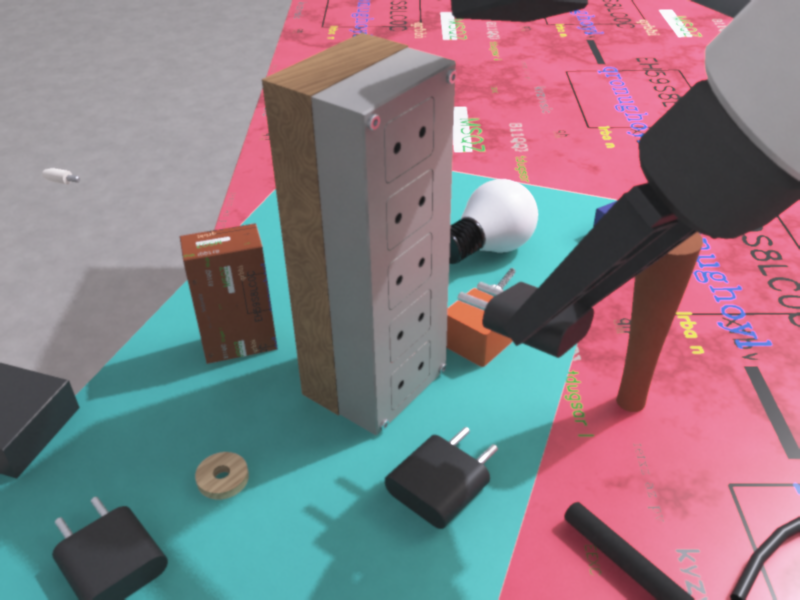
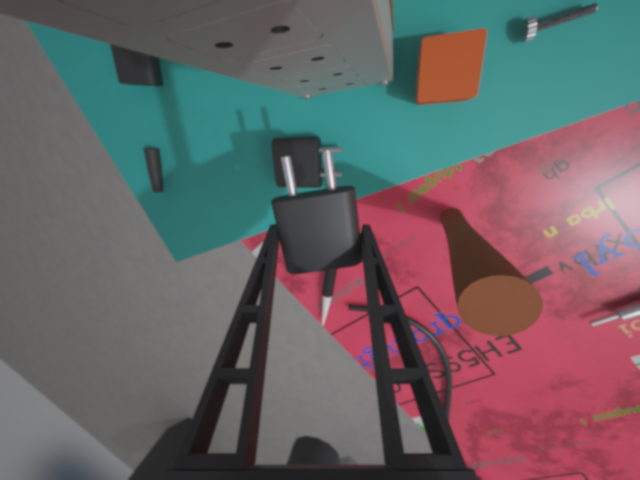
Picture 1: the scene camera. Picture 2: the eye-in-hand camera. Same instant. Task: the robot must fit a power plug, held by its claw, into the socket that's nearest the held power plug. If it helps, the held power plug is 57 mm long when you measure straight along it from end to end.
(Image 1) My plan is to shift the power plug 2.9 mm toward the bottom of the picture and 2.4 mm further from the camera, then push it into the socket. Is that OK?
Not yet. Tilt the power plug's back end 2° toward the bottom of the picture, pivoting on its leading end. Turn it 16° anticlockwise, as seen from its back end. Then make that move, and slide it straight in.
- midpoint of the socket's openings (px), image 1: x=410, y=271
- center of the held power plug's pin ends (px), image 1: x=469, y=290
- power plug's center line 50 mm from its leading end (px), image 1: x=563, y=327
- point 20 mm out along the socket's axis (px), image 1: x=442, y=285
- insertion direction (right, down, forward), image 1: [-0.79, -0.38, 0.48]
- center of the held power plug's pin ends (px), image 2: x=305, y=152
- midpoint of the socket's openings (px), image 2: x=296, y=63
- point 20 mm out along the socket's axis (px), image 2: x=303, y=116
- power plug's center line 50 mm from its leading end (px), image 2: x=322, y=252
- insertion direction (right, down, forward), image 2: [-0.12, -0.92, -0.37]
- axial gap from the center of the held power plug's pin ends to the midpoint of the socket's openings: 35.4 mm
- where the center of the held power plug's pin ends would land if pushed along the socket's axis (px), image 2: x=293, y=61
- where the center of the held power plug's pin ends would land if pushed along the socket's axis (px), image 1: x=410, y=265

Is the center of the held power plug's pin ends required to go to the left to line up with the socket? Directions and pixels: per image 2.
no

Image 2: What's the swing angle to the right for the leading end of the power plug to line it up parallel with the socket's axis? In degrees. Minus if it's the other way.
2

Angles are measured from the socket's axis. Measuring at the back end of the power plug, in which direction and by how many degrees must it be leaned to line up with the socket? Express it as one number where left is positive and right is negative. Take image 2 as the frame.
+2°
